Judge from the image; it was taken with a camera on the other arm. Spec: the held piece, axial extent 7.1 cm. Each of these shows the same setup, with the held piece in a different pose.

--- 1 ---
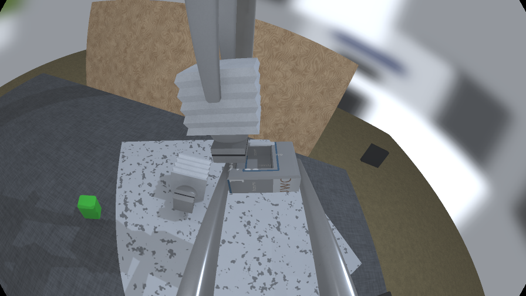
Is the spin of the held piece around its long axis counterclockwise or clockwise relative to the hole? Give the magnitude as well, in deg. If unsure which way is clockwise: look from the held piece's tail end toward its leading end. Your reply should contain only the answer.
1.6° clockwise

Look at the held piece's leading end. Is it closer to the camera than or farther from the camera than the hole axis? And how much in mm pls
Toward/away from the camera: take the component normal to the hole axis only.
6 mm farther

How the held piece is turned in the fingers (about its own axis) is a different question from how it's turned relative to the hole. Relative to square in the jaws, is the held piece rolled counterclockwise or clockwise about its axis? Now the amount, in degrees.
0.8° counterclockwise

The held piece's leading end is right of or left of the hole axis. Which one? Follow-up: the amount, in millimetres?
17 mm left
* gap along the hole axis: 0 mm

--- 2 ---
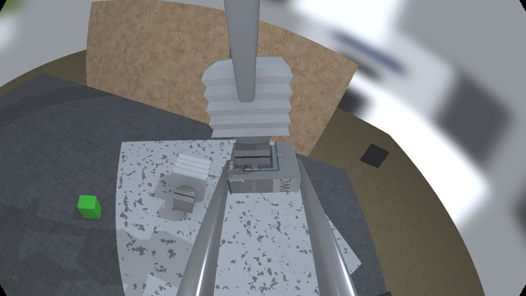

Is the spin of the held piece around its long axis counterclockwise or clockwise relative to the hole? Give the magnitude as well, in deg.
0.0°

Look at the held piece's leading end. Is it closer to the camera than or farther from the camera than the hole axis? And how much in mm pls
0 mm

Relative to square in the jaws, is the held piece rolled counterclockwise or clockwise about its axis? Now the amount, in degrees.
0.0°

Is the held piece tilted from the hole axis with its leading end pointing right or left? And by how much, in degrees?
0.0°

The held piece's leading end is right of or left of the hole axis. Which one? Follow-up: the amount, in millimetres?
0 mm
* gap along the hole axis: 1 mm

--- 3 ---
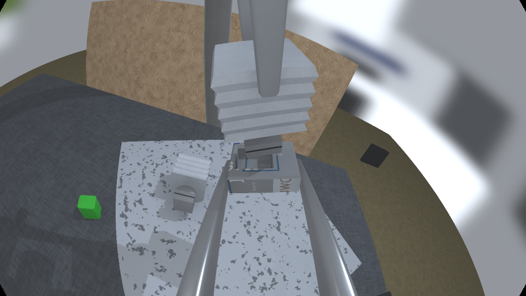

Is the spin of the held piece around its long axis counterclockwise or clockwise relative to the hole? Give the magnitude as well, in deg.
10.0° counterclockwise

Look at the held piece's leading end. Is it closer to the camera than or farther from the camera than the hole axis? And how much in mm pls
1 mm farther

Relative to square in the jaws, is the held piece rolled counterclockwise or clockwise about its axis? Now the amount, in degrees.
0.4° clockwise

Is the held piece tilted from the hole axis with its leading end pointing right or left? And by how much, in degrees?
0.5° right

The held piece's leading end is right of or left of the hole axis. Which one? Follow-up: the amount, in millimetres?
6 mm right
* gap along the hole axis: 12 mm

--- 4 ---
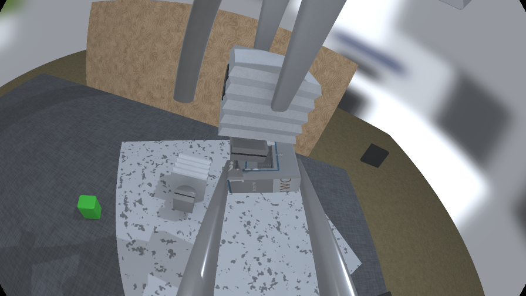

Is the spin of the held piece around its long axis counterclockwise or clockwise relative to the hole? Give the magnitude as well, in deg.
8.2° counterclockwise

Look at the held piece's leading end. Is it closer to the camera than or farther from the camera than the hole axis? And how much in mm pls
1 mm farther

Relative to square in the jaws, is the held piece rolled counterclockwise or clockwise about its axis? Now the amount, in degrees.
8.3° clockwise

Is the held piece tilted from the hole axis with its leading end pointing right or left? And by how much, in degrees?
15.9° left

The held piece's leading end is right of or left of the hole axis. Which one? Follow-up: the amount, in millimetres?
6 mm left
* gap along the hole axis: 6 mm

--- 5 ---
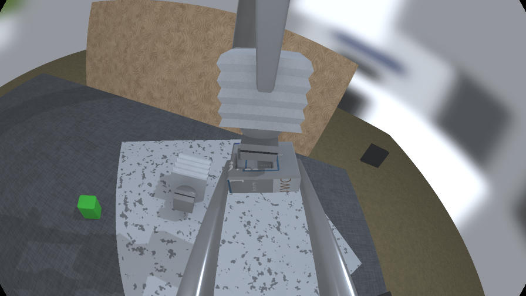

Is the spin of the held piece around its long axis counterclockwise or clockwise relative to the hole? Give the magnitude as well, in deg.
3.1° clockwise

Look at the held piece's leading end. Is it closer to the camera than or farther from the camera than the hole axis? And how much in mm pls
3 mm closer

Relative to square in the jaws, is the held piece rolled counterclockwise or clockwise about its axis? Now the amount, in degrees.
3.1° clockwise

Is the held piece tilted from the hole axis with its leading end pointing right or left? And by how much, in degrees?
5.1° left

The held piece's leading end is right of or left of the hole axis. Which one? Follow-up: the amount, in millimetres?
5 mm right
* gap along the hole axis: 8 mm

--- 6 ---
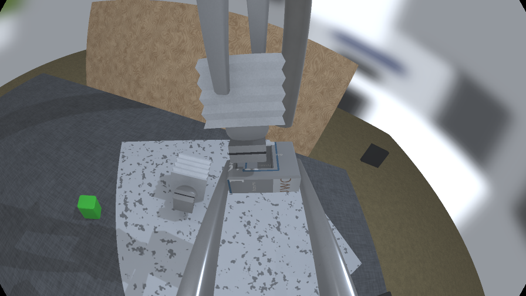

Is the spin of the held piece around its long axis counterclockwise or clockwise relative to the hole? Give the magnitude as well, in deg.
0.9° counterclockwise

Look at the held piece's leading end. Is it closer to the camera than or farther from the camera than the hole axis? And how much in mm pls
5 mm closer

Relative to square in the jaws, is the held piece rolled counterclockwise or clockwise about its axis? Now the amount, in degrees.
22.0° counterclockwise

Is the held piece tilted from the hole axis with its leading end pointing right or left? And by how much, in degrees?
0.2° right

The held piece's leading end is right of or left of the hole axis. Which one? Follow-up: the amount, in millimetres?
3 mm left
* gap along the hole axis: 6 mm

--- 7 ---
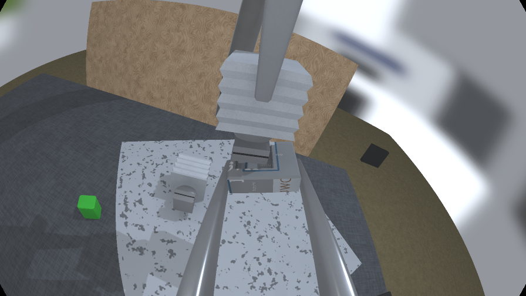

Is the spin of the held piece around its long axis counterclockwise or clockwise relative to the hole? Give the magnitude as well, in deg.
0.0°

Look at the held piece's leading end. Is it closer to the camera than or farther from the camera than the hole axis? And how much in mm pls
0 mm

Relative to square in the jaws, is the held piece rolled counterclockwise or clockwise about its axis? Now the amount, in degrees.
0.0°

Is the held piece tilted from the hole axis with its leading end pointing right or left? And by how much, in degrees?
11.3° left

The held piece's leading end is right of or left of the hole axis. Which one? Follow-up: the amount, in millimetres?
3 mm left
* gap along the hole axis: 4 mm

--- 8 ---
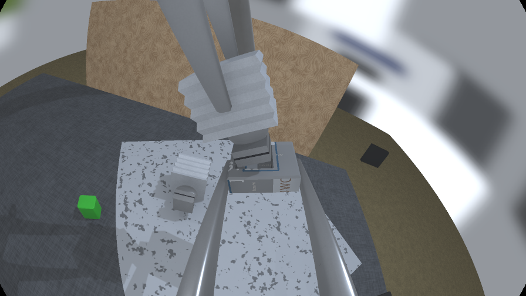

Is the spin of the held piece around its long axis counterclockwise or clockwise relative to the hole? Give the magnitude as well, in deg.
2.1° clockwise

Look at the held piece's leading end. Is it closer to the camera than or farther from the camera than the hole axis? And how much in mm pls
3 mm closer

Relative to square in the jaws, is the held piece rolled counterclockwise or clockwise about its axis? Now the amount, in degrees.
2.4° counterclockwise

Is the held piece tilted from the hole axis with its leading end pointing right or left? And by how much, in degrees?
14.0° right

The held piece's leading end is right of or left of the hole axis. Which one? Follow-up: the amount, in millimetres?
2 mm right
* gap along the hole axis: 4 mm
